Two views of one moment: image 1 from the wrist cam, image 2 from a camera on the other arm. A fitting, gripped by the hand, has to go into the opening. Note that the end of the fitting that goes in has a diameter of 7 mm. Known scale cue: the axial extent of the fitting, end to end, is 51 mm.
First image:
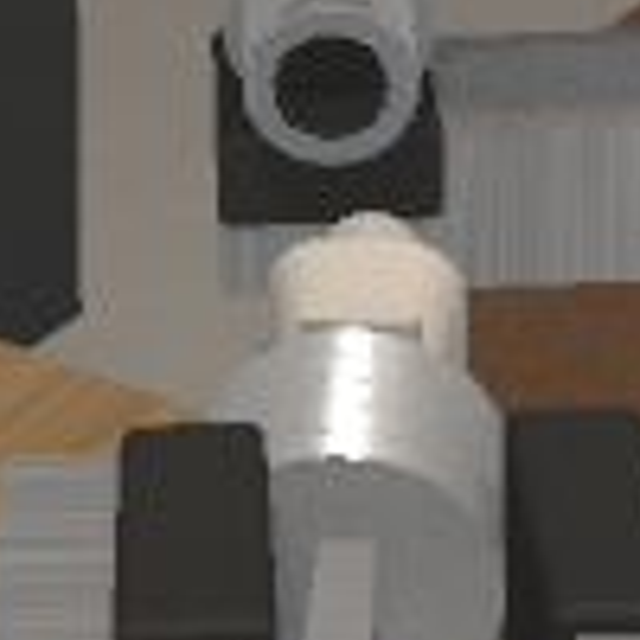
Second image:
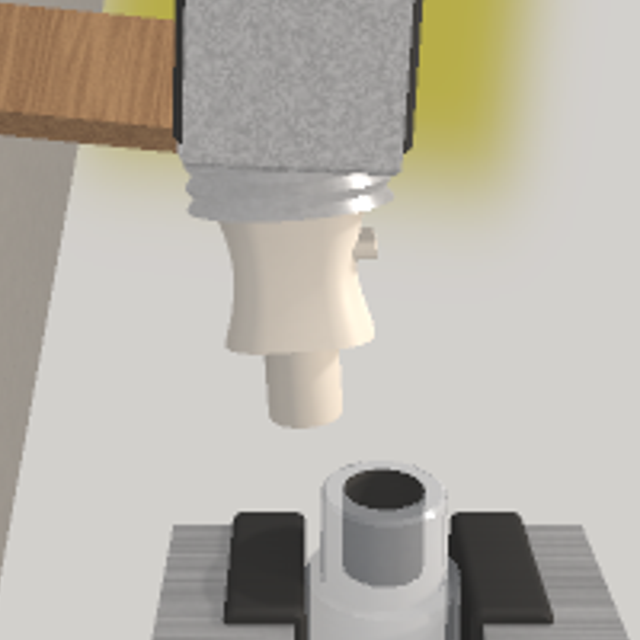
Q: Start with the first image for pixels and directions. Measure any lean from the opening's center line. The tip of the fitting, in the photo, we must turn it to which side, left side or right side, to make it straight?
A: left

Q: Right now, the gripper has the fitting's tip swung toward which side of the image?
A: Right

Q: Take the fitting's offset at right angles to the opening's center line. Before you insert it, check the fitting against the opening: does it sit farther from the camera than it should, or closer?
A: Farther

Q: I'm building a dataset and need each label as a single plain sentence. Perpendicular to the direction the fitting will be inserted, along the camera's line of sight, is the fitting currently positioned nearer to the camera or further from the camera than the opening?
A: It is positioned further from the camera.

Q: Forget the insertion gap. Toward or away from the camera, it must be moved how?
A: Toward the camera

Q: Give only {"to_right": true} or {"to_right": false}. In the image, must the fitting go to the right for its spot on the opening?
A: {"to_right": false}

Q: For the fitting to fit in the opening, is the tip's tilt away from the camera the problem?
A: No
